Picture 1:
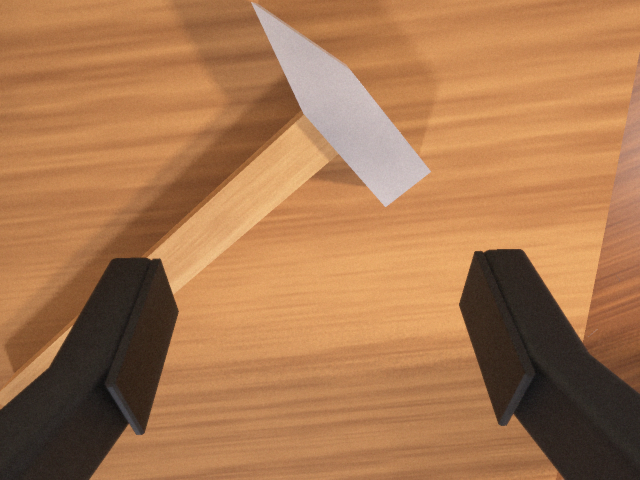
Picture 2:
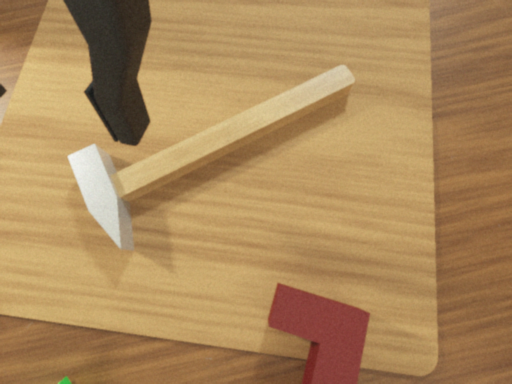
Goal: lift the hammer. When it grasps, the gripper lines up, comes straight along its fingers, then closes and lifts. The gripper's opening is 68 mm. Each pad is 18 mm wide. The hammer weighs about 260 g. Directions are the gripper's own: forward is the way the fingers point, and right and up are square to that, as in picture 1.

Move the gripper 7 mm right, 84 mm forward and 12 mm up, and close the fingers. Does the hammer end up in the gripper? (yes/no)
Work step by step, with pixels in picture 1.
Open fingertips: [239, 88] and [430, 84]
Their height above the table: 12 mm
Way in: clear.
The fingers overlap it by 12 mm from their tips.
Width at the pads: 37 mm
Once gripped, the pads press on it about 10° from head-on.
Weight: about 260 g
Center of mass: [316, 144]
The pads can hold that.
Answer: yes

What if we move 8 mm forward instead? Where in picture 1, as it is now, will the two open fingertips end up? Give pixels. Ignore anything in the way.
[178, 260] and [456, 254]

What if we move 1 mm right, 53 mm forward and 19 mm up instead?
[202, 106] and [435, 101]
